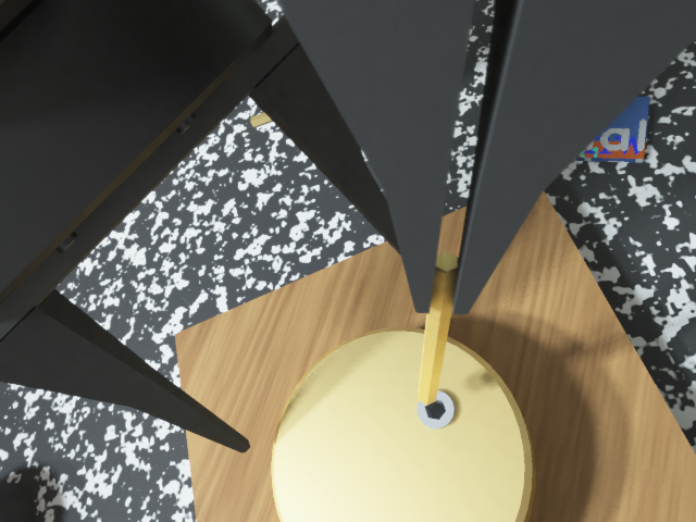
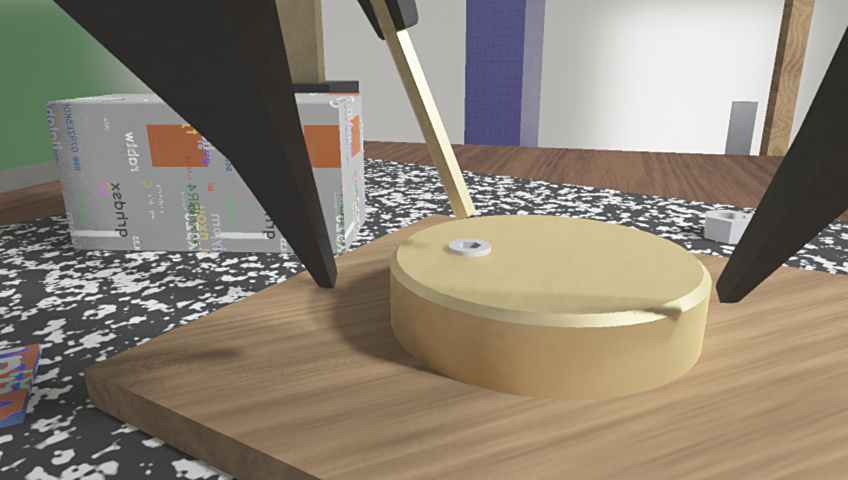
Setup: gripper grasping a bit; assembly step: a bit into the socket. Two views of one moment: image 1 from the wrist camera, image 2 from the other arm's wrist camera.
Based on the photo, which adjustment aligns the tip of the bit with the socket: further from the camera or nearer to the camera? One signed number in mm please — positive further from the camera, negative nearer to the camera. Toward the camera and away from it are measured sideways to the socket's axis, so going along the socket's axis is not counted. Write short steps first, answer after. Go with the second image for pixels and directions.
The second image: tip at [465, 215], socket at [469, 245]
The first image: tip at [426, 396], socket at [435, 409]
Let g be the gap along the axis, d the offset away from the second image's camera, and s the offset to the right in the second image
s ≈ -1.0 mm
In the second image it looks 6.5 mm out along the axis: 0.95 g + 0.31 d = 6.5
In the first image it looks 3.4 mm out along the axis: 0.27 g - 0.96 d + 0.07 s = 3.4
Solving: g = 7.3 mm, d = -1.5 mm
=> 1.5

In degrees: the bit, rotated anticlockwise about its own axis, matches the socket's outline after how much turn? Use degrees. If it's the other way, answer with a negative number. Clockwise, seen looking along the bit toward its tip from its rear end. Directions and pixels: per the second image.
18

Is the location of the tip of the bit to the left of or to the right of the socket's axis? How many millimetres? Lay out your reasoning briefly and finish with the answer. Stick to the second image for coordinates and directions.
Tip at [465, 215], socket at [469, 245]
Gap along the axis ≈ 7.4 mm
Pushed straight in, it lands at [465, 247]
Its miss has a component of 4.2 px to the left
Scale that way ≈ 4.41 px/mm
Offset = 4.2 / 4.41 = 1.0 mm
=> left, 1.0 mm

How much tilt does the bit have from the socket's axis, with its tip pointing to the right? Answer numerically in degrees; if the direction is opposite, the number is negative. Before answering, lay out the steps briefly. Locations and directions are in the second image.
Tip at [465, 215]
30 mm back along its center line: [415, 85]
If it were straight, that would be at [468, 75]
The difference has a component of 53.0 px to the left
At about 4.79 px/mm, that's 53.0 / 4.79 = 11.1 mm
Its rear end leans asin(11.1 / 30) = 22° that way, so its tip points to the right
=> 22

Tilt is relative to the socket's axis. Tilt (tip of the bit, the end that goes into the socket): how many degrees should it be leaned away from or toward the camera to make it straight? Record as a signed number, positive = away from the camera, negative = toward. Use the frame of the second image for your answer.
2°

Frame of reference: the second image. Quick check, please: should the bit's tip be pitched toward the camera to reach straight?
No
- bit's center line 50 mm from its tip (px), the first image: [444, 271]
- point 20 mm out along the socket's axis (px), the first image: [416, 393]
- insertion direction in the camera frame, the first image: [0.35, 0.40, 0.85]
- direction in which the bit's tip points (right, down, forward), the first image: [0.05, 0.63, 0.78]
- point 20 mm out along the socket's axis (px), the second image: [471, 157]
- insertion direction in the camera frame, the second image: [0.01, 0.95, 0.30]
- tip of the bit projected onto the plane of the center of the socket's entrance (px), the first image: [433, 402]
